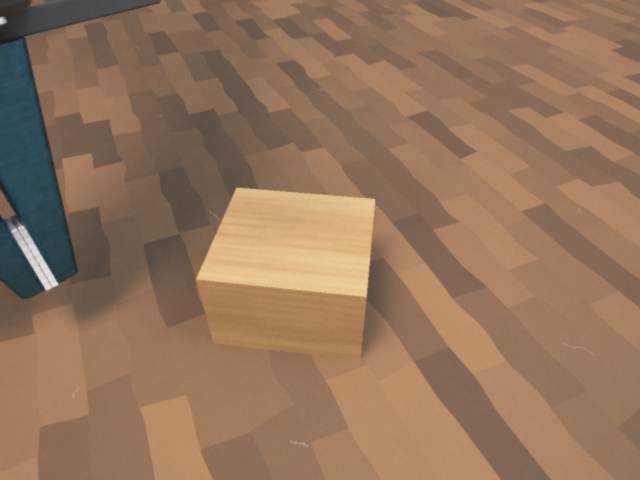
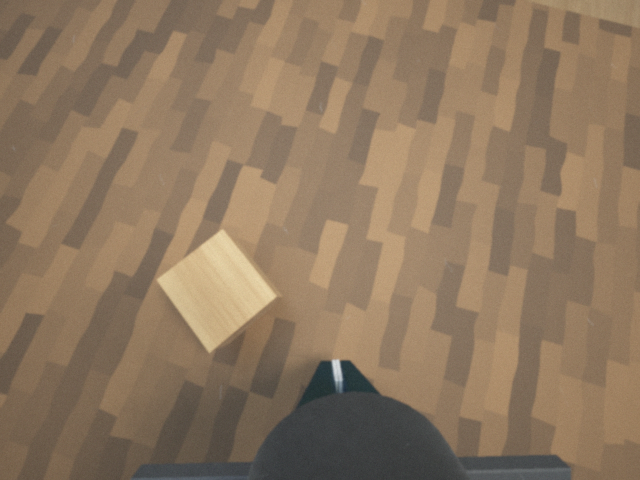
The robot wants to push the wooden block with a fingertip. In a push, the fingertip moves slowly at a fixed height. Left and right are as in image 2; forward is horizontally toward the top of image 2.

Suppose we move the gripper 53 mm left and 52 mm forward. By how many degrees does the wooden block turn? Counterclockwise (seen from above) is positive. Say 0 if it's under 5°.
29

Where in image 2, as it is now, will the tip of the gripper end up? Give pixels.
(245, 276)

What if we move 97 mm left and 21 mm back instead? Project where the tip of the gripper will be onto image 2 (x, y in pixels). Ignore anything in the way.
(155, 414)

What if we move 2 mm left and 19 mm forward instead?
(330, 335)

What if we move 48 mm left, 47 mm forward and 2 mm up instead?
(252, 284)
